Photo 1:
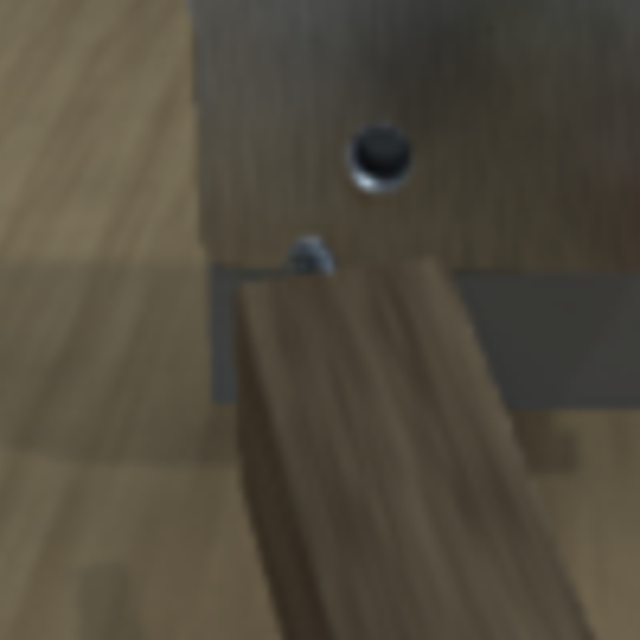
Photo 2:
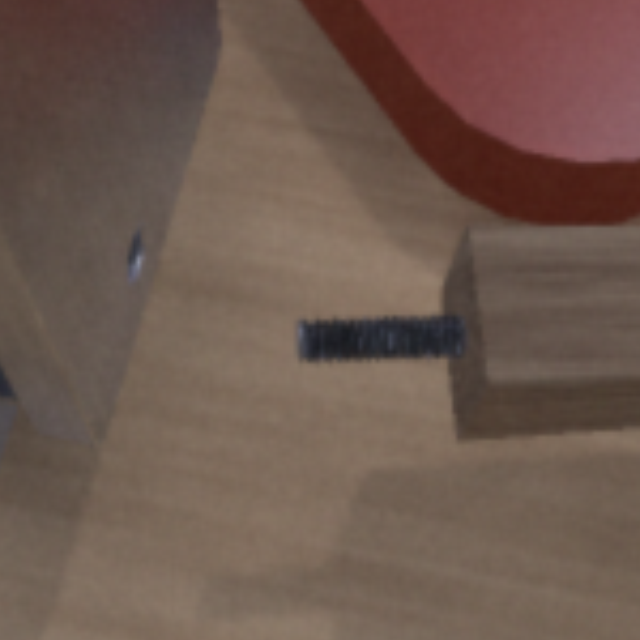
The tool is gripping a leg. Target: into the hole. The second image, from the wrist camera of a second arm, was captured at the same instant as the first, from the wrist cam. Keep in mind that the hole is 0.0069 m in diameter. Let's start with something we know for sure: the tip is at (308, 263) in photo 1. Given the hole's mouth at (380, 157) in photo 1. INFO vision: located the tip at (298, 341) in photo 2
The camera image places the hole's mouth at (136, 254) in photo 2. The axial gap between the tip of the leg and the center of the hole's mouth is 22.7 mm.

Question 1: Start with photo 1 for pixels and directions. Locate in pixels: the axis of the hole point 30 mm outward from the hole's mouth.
(360, 276)
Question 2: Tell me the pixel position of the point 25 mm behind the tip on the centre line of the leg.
(352, 399)
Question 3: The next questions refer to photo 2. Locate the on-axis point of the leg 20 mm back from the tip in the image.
(454, 336)
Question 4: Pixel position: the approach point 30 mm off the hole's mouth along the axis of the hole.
(365, 300)
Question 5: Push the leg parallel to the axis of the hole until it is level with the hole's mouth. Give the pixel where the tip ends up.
(124, 306)
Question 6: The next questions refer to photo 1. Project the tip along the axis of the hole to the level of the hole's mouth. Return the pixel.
(328, 174)
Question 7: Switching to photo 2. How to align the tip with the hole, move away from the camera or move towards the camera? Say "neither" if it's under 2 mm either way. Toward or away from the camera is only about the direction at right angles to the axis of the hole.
neither
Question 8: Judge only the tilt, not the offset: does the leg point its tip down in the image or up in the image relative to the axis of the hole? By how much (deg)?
13° down
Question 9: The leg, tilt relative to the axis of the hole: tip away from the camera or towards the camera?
Towards
